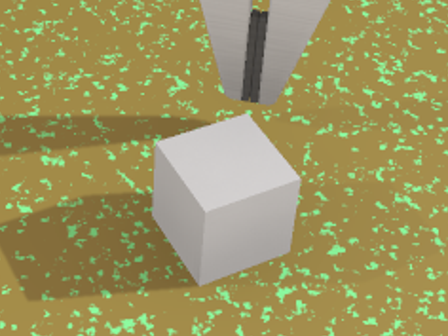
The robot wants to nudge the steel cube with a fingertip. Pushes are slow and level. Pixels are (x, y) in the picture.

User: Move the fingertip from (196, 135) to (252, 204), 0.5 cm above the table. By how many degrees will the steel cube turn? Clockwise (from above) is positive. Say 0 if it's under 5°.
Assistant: 40
